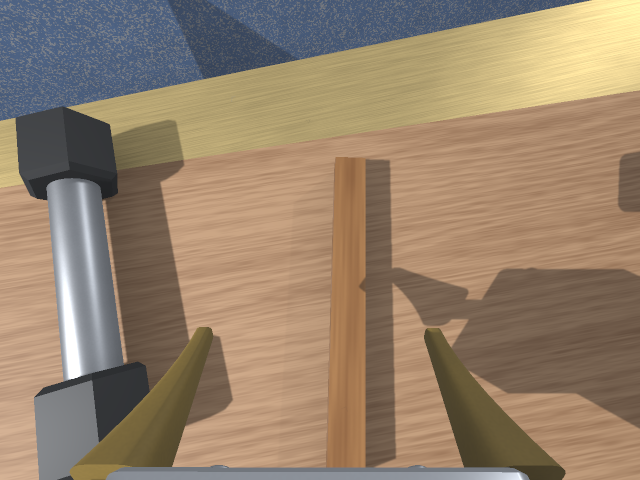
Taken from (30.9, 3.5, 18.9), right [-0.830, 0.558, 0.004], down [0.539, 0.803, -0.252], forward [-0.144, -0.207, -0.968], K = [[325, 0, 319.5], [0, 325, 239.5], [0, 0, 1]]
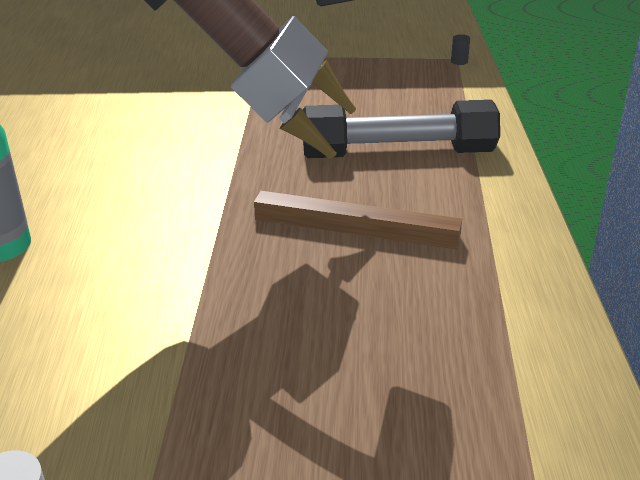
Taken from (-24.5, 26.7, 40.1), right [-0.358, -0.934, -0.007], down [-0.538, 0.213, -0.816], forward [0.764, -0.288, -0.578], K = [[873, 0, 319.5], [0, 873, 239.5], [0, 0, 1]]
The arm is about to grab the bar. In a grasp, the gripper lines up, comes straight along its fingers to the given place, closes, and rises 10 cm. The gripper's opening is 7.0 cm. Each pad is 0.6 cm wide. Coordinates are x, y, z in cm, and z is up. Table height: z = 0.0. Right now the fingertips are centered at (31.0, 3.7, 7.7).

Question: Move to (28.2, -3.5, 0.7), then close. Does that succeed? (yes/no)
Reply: no
